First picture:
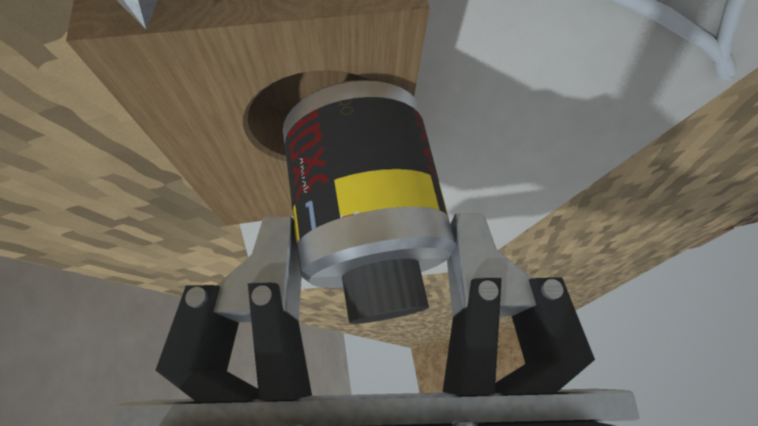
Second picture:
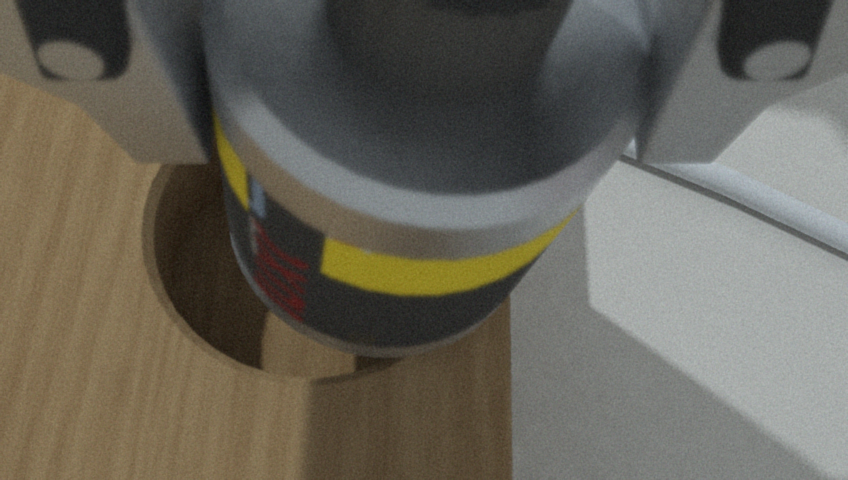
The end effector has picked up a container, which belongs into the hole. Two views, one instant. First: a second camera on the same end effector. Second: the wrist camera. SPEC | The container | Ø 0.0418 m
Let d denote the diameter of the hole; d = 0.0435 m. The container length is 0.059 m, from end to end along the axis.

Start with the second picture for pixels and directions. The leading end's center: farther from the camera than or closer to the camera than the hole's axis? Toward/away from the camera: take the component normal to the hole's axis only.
farther
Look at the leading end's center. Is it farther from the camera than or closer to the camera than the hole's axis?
farther
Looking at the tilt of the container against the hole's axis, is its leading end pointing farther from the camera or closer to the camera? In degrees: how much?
farther, 3°
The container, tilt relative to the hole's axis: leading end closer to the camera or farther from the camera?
farther
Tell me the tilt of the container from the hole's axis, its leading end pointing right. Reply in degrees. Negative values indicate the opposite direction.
-1
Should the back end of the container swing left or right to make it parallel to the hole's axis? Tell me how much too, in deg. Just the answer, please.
left, 1°
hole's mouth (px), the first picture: (321, 125)
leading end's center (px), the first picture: (352, 121)
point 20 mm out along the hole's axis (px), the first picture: (329, 181)
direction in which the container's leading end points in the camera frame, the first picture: [-0.19, -0.92, 0.34]
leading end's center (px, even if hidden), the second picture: (380, 216)
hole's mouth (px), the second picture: (312, 224)
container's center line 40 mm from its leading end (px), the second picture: (427, 50)
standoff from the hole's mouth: 1.2 mm
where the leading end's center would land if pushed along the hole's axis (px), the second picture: (379, 220)
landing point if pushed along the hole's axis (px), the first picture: (351, 118)
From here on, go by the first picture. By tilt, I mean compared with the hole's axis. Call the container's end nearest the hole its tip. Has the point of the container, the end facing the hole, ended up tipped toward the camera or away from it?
Toward the camera
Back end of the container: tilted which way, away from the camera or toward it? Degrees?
Away from the camera, 3°
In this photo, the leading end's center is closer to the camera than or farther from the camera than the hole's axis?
closer
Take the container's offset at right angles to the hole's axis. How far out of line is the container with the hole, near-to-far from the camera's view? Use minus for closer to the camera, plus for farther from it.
-1.3 mm
